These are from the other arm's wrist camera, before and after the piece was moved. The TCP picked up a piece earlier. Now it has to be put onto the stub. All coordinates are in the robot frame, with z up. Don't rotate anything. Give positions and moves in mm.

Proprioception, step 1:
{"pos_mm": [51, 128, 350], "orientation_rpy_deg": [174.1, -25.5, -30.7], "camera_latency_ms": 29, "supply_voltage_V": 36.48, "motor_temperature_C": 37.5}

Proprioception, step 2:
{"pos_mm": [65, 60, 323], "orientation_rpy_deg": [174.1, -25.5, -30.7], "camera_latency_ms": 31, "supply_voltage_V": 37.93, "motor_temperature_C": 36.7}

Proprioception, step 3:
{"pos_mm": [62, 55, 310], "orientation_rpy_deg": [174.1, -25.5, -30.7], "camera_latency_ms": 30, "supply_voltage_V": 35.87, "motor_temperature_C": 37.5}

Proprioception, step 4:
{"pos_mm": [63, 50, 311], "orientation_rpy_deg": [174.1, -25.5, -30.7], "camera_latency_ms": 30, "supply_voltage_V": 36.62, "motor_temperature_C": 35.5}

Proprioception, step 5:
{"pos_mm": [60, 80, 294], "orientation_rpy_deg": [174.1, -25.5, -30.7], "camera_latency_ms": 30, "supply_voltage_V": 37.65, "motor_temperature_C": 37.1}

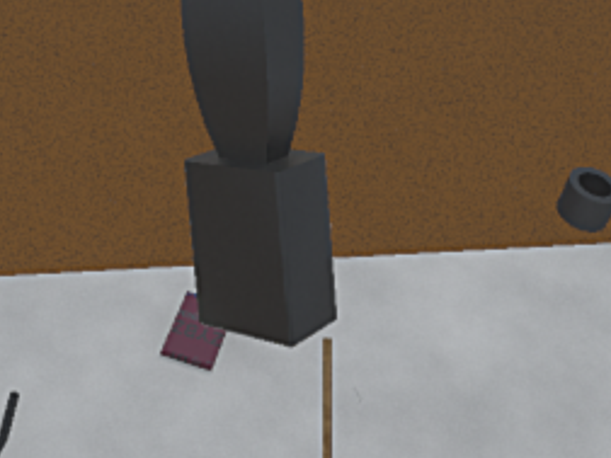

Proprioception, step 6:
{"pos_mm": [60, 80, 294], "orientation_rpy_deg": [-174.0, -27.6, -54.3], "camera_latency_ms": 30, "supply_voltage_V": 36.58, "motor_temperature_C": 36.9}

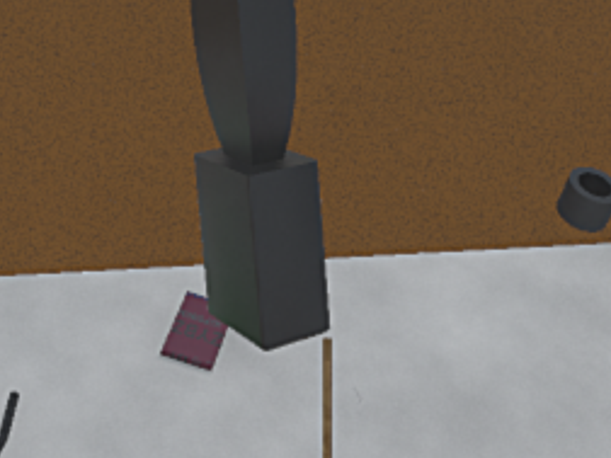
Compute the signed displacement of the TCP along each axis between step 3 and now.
[-2, 25, -16]
